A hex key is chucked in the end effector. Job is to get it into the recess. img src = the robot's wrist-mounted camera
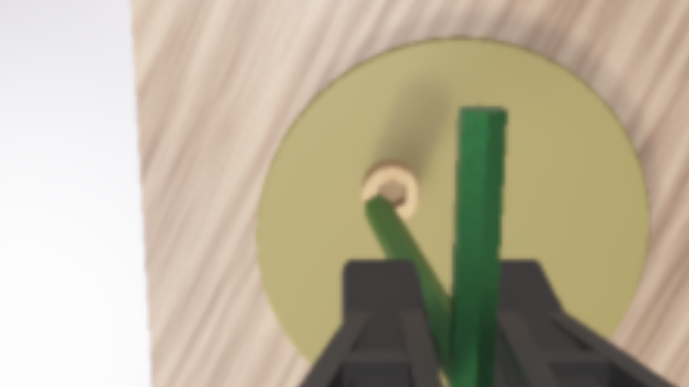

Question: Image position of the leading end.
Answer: (377, 207)
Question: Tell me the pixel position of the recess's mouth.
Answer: (392, 194)
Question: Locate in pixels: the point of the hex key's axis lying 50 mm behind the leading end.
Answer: (435, 313)
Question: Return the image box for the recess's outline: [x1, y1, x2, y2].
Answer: [377, 179, 406, 210]
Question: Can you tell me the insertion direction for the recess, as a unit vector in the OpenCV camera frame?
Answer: [0.00, -0.33, 0.94]
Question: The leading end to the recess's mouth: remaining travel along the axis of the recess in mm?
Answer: Hard to tell when looking along the axis: roughly 0 to 15 mm. A look from the side would help.
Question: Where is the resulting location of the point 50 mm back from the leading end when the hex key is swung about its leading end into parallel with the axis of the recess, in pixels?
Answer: (399, 317)
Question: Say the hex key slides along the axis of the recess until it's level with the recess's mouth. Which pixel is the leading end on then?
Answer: (374, 194)
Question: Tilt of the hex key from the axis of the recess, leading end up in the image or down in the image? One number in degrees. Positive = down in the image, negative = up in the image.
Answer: 0
